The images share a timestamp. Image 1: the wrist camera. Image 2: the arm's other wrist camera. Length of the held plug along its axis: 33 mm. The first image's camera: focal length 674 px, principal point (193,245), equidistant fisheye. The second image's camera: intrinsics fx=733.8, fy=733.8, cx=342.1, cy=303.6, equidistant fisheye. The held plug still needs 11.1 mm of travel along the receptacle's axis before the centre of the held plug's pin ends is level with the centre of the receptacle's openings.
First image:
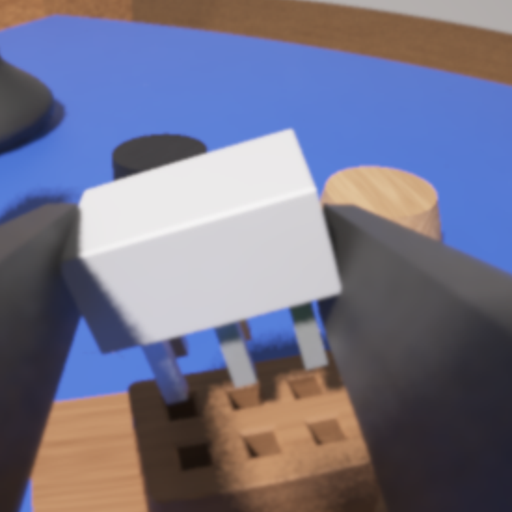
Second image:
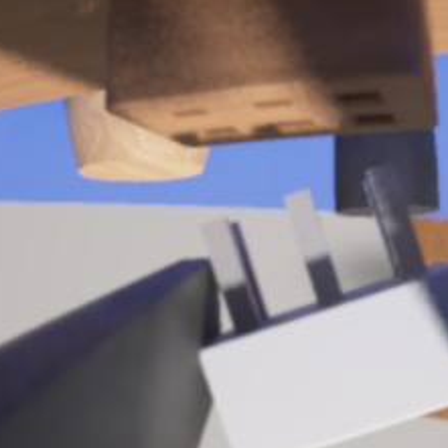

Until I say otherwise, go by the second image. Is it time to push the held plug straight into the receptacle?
No. Tilt the held plug's rear end 16° to the left, pivoting on its leading end. Roll it 11° anticlockwise, as seen from its rear end. Shift the held plug 1.9 mm to the left and 4.1 mm toward the viewer. Then slide it straight in.

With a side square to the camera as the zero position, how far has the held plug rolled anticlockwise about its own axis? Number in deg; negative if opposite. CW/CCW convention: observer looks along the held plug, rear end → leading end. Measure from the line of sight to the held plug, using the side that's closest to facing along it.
+1

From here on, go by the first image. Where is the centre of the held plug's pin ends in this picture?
(243,356)

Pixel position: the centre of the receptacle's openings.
(253,417)

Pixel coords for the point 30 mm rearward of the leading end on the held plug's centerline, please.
(190,206)

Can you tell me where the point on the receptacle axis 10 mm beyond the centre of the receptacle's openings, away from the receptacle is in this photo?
(255,376)

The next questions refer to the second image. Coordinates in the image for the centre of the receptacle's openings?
(283,117)

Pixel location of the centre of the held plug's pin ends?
(298,197)

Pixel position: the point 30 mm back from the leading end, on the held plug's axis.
(361,391)

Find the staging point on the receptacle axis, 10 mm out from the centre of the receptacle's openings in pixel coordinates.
(284,186)

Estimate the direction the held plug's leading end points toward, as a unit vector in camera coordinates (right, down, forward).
[-0.31, -0.95, -0.06]

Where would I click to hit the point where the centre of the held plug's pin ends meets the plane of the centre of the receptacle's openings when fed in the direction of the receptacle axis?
(296,123)

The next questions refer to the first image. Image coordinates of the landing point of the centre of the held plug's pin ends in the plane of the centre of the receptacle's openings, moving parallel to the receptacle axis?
(243,402)

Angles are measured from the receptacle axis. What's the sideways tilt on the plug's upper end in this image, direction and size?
Left, 16°

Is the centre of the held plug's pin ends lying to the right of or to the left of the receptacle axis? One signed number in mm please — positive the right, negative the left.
-2.0

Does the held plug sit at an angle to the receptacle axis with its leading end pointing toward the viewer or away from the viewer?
Toward

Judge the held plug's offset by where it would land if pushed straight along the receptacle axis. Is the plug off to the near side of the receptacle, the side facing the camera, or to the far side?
far

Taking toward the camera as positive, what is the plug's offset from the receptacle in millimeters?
-4.0 mm
